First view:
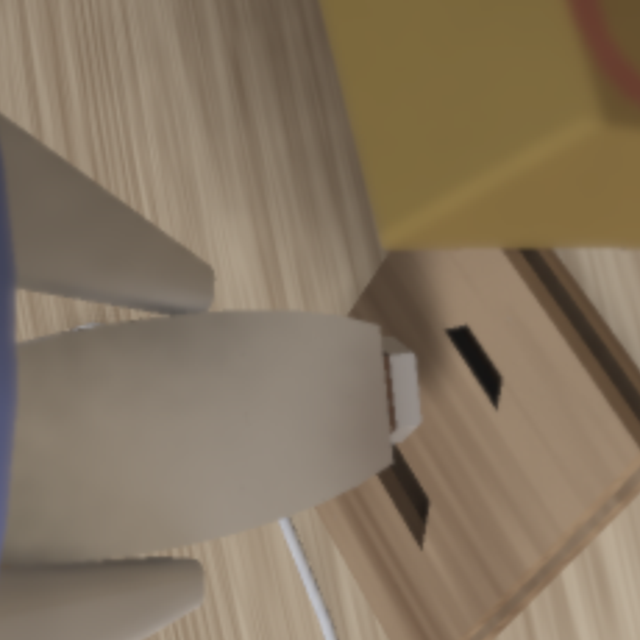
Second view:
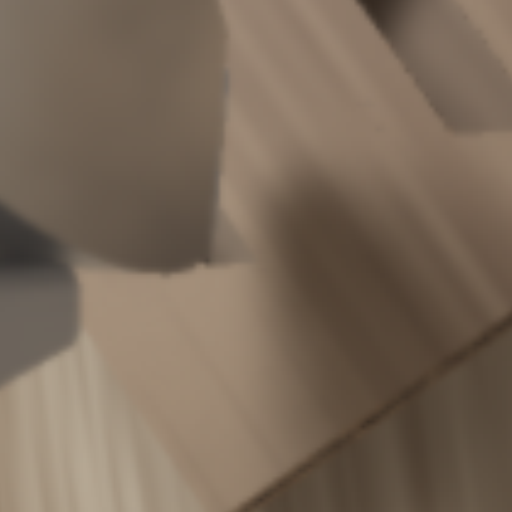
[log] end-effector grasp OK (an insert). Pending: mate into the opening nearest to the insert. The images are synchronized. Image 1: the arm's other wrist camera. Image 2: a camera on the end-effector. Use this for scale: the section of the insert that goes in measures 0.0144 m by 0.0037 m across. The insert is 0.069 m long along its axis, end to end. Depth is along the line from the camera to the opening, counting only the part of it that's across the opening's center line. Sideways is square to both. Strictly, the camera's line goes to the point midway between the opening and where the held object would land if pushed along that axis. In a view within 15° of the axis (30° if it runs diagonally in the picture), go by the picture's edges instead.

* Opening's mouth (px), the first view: (477, 360)
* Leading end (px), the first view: (409, 388)
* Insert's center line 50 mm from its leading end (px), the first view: (78, 444)
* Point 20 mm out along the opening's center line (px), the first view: (365, 371)
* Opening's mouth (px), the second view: (192, 206)
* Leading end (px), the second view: (201, 158)
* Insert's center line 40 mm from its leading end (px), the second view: (36, 51)
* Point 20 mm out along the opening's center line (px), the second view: (126, 176)
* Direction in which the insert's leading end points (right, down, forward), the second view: [0.13, 0.18, 0.98]
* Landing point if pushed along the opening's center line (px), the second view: (230, 174)
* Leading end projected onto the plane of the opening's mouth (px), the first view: (462, 382)
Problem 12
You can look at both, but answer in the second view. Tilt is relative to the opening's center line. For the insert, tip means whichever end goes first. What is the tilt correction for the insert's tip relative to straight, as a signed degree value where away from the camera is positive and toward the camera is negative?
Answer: +2°
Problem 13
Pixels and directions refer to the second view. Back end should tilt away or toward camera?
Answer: toward
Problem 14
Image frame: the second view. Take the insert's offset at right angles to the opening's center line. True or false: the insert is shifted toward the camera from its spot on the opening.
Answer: True
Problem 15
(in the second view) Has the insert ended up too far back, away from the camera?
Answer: No
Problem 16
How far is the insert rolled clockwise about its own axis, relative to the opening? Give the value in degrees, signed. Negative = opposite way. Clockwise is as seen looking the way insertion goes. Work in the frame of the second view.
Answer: 39
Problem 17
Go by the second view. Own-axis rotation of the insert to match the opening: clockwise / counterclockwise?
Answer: Counterclockwise
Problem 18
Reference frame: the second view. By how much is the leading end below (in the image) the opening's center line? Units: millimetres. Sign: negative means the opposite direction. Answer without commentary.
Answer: -3.9
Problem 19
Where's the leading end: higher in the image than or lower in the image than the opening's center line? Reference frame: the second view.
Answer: Higher
